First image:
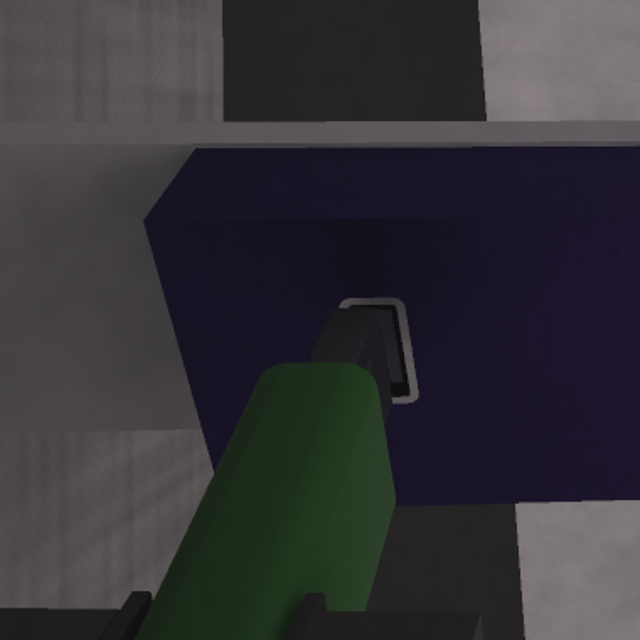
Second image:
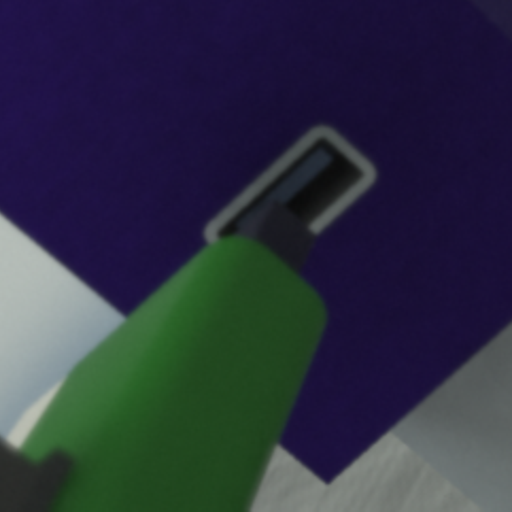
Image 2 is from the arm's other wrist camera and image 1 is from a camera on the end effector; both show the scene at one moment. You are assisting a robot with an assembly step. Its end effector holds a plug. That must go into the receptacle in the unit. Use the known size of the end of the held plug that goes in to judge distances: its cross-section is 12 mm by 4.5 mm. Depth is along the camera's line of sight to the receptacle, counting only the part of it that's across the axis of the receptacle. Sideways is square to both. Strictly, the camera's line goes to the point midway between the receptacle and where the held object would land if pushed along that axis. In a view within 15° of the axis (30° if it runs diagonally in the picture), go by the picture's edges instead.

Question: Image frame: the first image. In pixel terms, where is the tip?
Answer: (362,355)

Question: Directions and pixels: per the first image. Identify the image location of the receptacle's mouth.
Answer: (380,351)

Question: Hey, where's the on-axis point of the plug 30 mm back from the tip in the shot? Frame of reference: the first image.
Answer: (269,604)

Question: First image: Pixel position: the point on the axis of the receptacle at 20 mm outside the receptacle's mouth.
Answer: (328,497)

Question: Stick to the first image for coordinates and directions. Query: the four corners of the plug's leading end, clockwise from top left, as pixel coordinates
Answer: (330,306), (378,305), (393,402), (347,403)

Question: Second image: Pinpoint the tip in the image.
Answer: (243,264)

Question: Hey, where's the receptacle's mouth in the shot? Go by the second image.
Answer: (290,203)

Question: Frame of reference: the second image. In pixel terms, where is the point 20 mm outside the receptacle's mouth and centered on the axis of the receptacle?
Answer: (228,335)

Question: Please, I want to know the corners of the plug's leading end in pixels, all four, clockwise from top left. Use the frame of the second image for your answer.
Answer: (167,294), (276,196), (319,234), (210,331)

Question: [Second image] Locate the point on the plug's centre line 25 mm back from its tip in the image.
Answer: (136,462)

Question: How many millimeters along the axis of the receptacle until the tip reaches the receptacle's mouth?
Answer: 5.1 mm

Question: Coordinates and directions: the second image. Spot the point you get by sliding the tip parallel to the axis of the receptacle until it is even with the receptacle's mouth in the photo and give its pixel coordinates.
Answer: (258,234)

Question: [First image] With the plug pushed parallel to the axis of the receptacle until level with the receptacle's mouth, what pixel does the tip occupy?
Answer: (374,323)

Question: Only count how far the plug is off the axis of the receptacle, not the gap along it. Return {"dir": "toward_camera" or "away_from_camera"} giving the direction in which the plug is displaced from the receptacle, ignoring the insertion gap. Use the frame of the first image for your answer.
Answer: {"dir": "toward_camera"}

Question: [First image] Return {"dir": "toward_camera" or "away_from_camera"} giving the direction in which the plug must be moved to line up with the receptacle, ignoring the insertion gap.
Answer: {"dir": "away_from_camera"}

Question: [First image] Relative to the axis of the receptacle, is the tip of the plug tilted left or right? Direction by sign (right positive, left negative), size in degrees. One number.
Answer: 0

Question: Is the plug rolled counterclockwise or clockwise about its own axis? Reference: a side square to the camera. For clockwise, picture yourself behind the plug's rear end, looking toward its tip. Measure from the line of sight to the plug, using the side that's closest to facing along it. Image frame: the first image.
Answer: counterclockwise

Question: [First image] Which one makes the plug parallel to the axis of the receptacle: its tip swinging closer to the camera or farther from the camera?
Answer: closer

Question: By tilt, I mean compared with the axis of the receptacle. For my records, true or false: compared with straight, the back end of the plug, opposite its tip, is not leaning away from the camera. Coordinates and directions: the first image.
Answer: True

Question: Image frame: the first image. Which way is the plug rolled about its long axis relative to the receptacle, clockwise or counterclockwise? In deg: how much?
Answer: 0 deg
